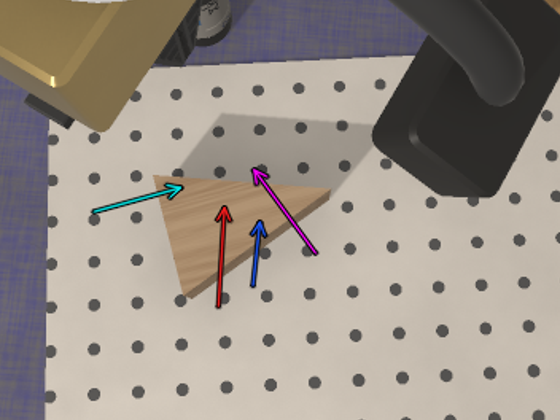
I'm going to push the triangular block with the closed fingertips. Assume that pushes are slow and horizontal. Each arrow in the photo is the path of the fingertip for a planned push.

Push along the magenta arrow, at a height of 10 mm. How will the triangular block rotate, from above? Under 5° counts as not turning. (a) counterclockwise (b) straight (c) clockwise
a
